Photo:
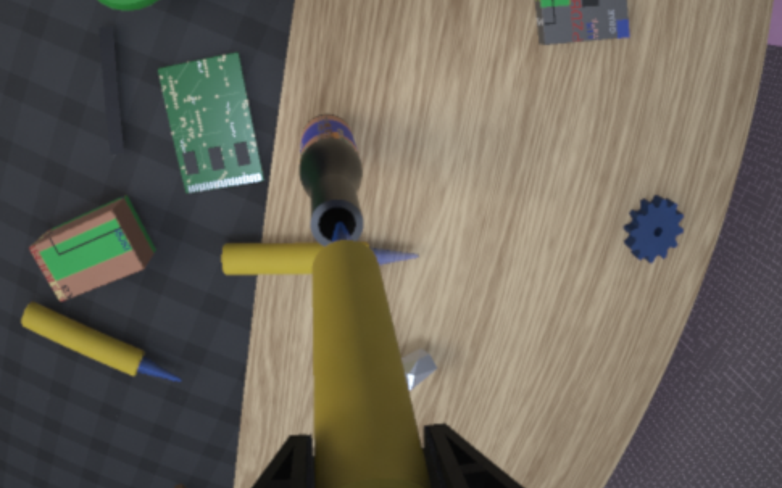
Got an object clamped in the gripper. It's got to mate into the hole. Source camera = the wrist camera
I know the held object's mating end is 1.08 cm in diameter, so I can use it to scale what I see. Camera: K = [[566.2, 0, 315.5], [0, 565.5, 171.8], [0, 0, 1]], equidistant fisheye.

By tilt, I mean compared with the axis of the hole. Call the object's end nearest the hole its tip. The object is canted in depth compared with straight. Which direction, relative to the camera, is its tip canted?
Toward the camera
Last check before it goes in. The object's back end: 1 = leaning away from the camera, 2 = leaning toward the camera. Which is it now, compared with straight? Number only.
1
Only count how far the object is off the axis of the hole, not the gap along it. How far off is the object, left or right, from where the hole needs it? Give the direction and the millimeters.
1 mm right
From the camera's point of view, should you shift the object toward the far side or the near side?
The far side
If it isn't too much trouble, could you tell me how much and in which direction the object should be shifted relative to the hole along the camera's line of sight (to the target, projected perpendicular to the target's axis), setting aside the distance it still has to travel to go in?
2 mm away from the camera
